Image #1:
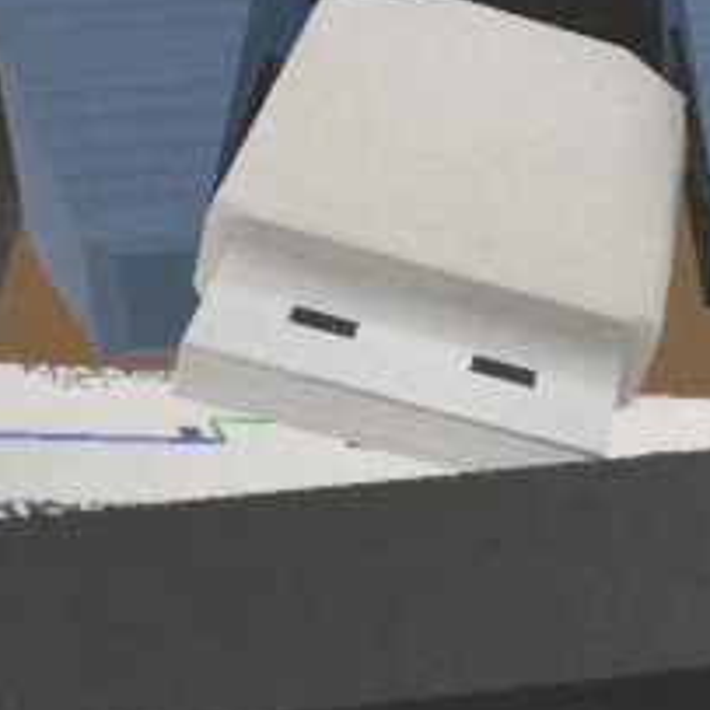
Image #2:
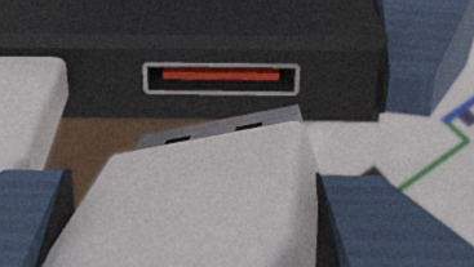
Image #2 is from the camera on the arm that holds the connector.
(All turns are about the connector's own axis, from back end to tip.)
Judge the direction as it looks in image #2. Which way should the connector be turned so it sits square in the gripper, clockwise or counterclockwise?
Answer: Clockwise
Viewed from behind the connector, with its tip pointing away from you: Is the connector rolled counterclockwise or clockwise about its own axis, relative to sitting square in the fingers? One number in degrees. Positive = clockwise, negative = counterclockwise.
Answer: -17.6
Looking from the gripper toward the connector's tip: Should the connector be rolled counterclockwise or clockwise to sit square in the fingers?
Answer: Clockwise
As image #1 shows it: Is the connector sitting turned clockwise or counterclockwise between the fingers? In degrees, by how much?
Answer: Clockwise, 17.6 deg
